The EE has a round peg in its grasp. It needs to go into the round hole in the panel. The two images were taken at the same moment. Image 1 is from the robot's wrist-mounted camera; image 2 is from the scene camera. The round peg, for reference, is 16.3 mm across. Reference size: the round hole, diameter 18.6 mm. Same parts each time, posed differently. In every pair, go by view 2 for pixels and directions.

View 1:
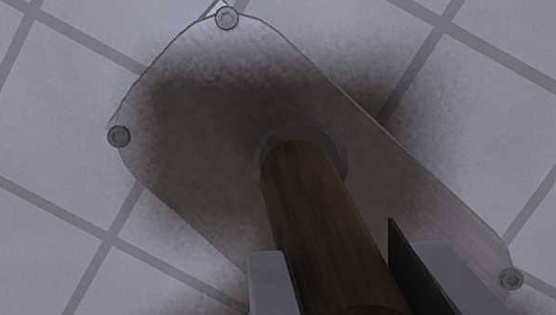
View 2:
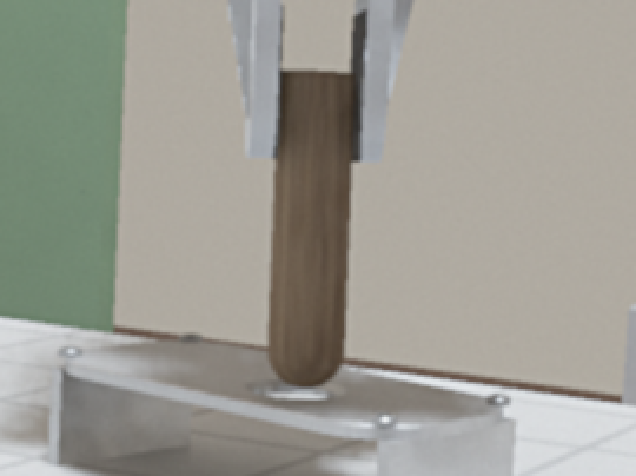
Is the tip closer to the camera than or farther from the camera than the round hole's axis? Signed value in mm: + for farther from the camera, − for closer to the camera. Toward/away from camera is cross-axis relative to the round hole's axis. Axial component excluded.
-0.8
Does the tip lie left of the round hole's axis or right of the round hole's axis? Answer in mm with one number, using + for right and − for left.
+1.8
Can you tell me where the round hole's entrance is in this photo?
(296, 388)
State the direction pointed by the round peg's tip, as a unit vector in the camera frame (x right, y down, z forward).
[-0.04, 1.00, 0.01]

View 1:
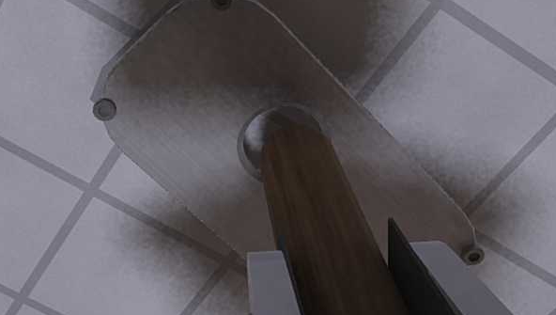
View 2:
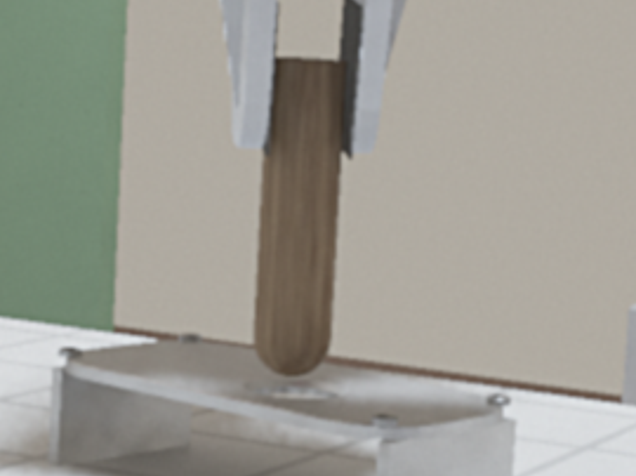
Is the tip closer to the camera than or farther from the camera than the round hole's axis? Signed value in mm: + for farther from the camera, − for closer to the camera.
-1.5
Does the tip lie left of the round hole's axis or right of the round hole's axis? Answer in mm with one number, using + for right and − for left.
-1.3
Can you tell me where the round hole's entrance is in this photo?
(296, 388)
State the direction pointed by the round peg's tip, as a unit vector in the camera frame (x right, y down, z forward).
[-0.06, 0.99, 0.11]

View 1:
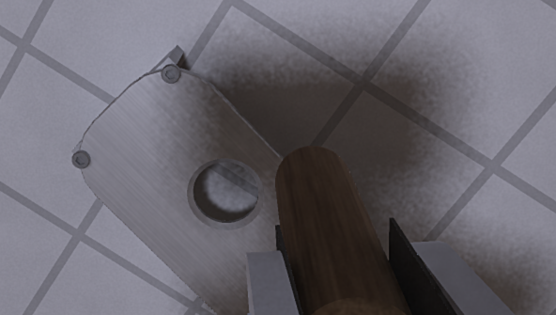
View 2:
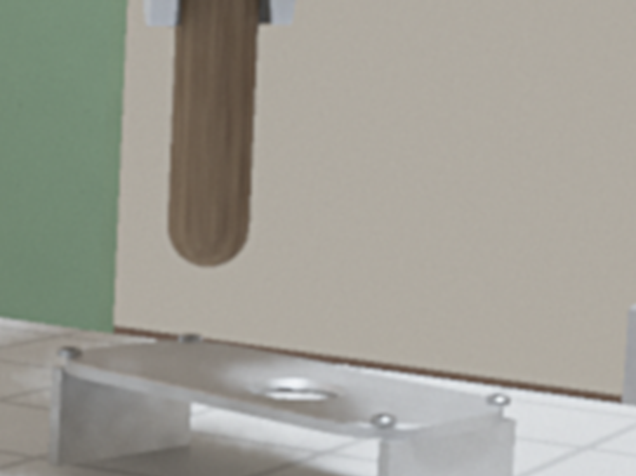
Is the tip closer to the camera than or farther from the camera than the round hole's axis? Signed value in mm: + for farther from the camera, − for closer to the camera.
-19.1
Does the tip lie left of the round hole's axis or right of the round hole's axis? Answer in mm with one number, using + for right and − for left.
-19.2
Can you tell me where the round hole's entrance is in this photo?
(296, 388)
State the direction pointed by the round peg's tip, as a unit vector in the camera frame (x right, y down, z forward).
[-0.05, 0.99, 0.09]

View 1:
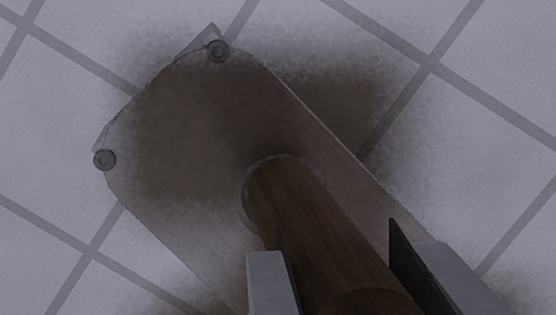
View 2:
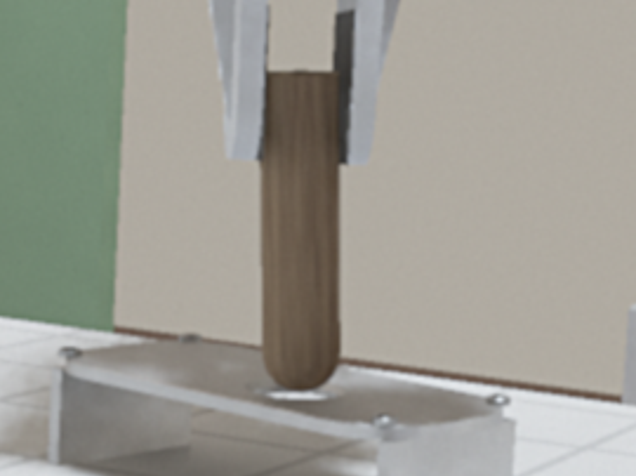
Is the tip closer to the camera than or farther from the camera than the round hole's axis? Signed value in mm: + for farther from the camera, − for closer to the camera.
-4.1
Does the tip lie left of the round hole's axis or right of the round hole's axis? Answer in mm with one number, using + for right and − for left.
+1.2
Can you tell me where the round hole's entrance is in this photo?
(296, 388)
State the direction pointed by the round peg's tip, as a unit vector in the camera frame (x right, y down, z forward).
[0.00, 0.99, 0.14]

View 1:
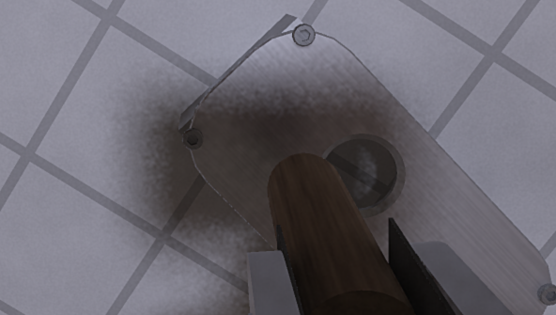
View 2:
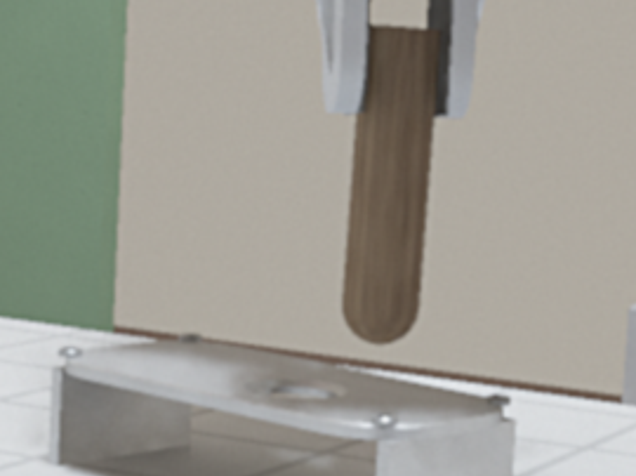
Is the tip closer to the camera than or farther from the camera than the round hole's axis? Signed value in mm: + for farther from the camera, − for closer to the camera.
-1.4
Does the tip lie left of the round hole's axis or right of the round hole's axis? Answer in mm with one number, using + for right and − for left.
+16.4
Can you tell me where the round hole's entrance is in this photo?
(296, 388)
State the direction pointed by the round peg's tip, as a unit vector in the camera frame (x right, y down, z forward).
[-0.08, 0.99, 0.06]

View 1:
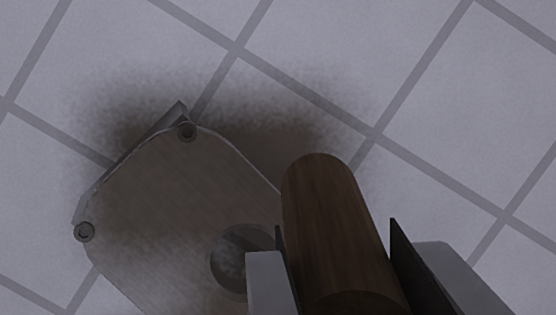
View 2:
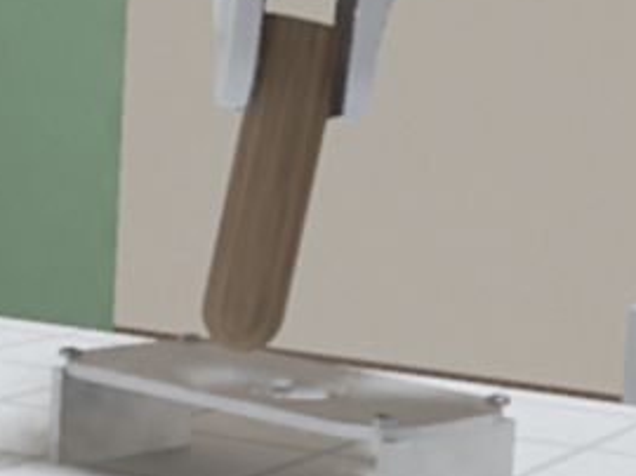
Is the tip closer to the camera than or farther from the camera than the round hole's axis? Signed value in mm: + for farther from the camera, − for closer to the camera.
-26.7
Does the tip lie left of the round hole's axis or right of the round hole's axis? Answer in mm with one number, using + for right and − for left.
-12.6
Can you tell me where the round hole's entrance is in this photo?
(296, 388)
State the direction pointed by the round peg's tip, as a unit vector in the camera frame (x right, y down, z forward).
[-0.21, 0.98, 0.02]
